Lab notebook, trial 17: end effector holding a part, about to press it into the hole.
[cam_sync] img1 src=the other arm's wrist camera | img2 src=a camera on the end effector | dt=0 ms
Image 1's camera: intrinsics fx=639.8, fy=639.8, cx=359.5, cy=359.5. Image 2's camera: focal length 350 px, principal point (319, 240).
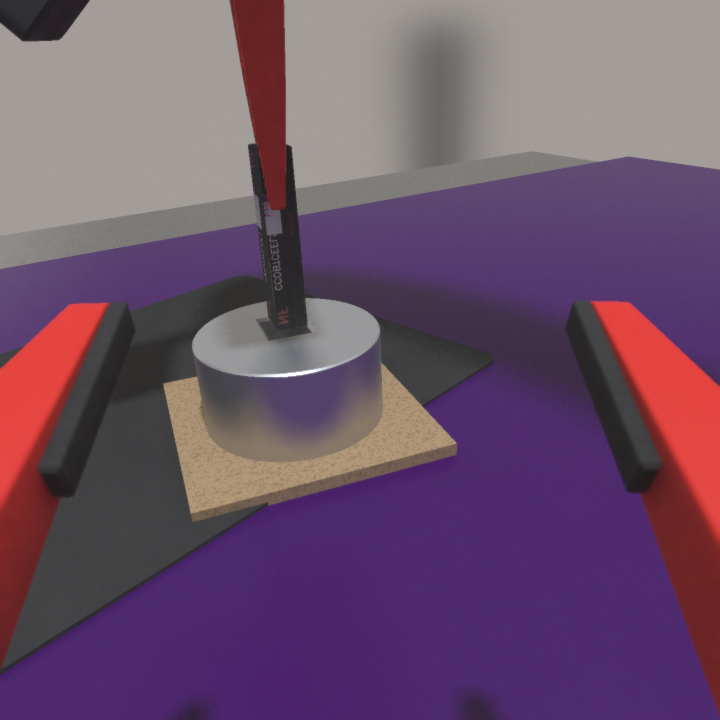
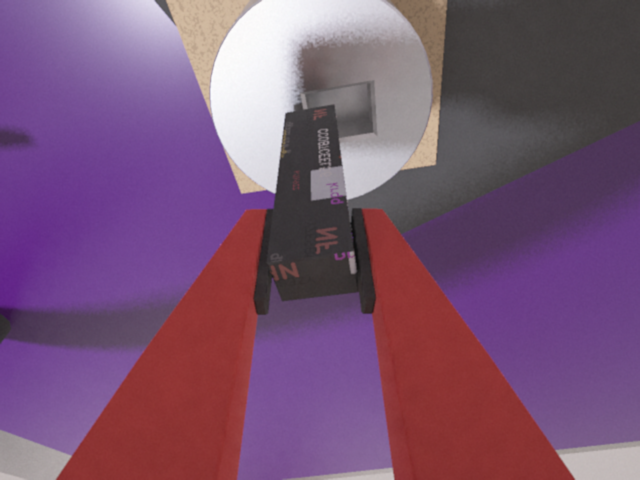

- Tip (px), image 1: (287, 321)
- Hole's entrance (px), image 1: (285, 325)
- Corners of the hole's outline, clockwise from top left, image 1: (258, 319), (298, 312), (312, 331), (270, 339)
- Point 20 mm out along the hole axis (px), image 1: (280, 282)
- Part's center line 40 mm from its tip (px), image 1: (278, 229)
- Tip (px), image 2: (312, 125)
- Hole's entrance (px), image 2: (340, 115)
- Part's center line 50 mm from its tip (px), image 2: (314, 212)
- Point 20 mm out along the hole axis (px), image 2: (344, 141)
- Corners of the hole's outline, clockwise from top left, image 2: (304, 96), (370, 84), (373, 134), (313, 143)
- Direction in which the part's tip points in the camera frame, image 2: [-0.02, -0.69, 0.73]
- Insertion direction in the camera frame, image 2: [-0.01, -0.68, 0.73]
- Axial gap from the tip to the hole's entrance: 6.0 mm
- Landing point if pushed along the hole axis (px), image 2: (312, 118)
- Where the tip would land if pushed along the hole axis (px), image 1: (288, 334)

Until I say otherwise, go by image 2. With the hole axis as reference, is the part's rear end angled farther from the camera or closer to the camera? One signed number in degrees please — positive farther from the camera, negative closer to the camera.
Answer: 0.0

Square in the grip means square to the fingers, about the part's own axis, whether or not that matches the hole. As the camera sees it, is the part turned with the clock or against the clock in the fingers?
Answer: against

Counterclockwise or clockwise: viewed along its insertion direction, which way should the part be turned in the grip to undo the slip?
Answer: It should be turned clockwise in the grip.

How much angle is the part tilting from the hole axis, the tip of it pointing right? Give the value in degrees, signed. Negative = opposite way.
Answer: -0.3

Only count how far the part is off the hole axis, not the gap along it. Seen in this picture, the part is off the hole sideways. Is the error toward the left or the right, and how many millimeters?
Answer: Toward the left, 10.4 mm

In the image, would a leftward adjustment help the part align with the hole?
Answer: No

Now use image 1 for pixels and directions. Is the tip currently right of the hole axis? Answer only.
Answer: Yes
